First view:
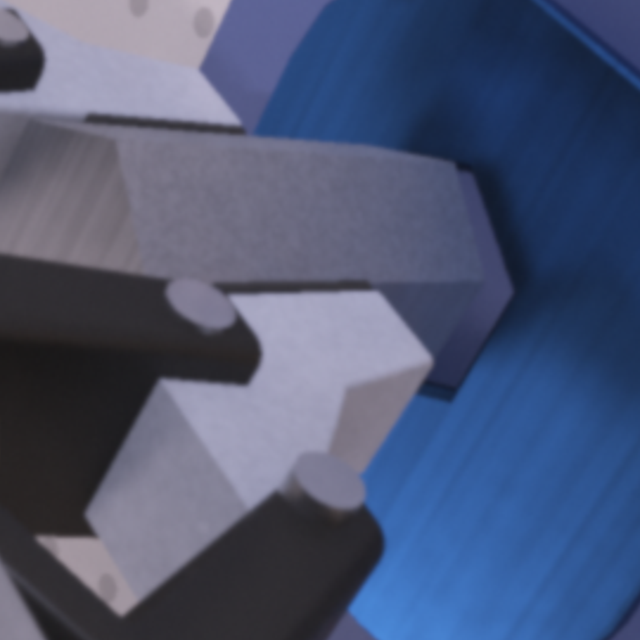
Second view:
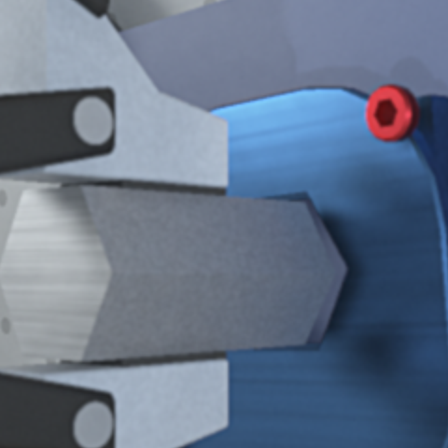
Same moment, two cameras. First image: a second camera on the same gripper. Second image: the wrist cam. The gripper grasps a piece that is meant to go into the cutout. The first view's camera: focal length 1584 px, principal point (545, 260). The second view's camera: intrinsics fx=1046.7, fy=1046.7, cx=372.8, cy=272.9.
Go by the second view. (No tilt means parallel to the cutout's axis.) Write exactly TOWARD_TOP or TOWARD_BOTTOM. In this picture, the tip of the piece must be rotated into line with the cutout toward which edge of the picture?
TOWARD_TOP
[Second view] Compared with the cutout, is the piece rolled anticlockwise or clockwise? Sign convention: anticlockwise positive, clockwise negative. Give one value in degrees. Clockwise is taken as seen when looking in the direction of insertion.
-3
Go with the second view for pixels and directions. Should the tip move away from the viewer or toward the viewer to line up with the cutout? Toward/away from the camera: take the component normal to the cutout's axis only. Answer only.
Away
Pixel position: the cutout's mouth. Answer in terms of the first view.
(408, 274)
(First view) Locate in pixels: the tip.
(396, 257)
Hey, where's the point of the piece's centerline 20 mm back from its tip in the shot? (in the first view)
(207, 257)
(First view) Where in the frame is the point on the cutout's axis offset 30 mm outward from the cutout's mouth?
(129, 293)
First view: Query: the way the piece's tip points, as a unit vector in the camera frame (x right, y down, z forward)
[0.63, 0.00, 0.77]
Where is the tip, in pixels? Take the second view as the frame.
(275, 273)
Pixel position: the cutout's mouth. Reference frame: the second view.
(280, 273)
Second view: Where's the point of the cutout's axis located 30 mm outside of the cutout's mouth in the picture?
(87, 290)
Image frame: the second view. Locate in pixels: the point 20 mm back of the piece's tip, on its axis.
(150, 273)
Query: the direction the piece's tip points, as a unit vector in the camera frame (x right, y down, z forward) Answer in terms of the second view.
[0.63, 0.00, 0.77]
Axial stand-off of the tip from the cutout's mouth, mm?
3 mm
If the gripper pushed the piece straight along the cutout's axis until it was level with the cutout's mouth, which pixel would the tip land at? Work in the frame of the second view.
(290, 272)
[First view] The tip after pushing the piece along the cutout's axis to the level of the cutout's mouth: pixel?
(417, 256)
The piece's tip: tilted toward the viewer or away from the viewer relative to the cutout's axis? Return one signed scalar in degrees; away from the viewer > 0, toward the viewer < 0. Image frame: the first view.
-3
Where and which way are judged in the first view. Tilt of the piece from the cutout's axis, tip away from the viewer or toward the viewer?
Toward
